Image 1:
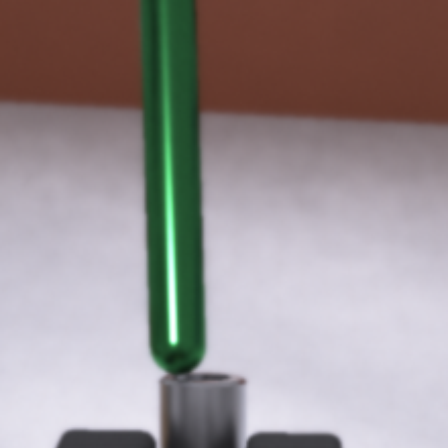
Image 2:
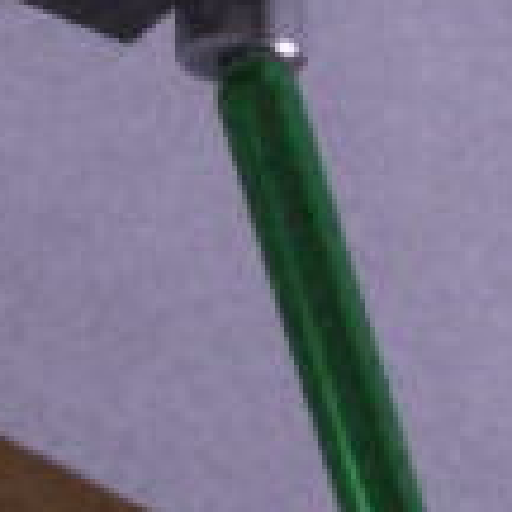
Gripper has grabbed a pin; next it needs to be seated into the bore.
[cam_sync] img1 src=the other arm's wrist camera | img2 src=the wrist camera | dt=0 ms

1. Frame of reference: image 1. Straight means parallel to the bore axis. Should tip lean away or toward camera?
away
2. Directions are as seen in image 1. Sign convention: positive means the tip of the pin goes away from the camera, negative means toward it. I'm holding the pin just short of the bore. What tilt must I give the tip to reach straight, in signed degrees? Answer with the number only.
18.0
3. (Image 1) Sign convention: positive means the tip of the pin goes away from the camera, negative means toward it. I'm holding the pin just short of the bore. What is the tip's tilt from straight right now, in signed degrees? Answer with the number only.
-18.0
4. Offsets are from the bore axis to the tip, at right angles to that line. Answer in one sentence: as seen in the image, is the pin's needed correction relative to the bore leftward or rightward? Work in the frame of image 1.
Its needed correction is rightward.
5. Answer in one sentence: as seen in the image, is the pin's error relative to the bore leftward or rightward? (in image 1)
Its error is leftward.
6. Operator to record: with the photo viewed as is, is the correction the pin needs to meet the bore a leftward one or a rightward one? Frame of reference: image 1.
Rightward
